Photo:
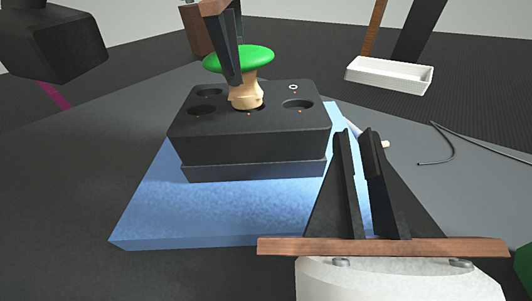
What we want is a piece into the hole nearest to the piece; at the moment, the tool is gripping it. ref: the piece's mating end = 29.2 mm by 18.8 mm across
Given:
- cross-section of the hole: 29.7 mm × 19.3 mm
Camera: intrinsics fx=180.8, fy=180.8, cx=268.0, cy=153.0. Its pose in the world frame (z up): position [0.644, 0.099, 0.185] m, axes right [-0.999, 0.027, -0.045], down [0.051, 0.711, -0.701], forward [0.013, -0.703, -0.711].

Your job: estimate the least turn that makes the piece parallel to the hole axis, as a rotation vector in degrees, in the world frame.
[0, -4, 0]

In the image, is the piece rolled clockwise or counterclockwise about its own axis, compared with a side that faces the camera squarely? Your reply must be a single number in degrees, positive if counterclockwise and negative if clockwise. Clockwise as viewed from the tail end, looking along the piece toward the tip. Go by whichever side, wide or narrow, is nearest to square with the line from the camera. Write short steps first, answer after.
Across its tip, its midline runs from (233,105) to (261,103)
Square to the camera, that would run from (233,107) to (261,101)
So it's rolled about 14° clockwise
Answer: -14

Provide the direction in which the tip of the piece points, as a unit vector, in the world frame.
[-0.06, 0.00, -1.00]

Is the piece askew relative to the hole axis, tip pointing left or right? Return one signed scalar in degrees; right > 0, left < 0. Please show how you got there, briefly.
Tip at (247,104)
10 mm back along its center line: (245,94)
If it were straight, that would be at (246,94)
The difference has a component of 0.7 px left
At about 1.1 px/mm, that's 0.7 / 1.1 = 0.6 mm
Its tail end leans asin(0.6 / 10) = 3° that way, so its tip points right
Answer: 3

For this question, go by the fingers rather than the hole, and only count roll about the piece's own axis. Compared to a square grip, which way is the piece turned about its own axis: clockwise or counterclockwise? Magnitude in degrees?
5 degrees clockwise
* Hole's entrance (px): (249,106)
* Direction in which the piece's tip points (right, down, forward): [0.11, 0.70, 0.71]
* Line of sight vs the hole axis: 60 degrees
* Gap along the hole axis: 3.3 mm
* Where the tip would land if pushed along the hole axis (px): (247,107)
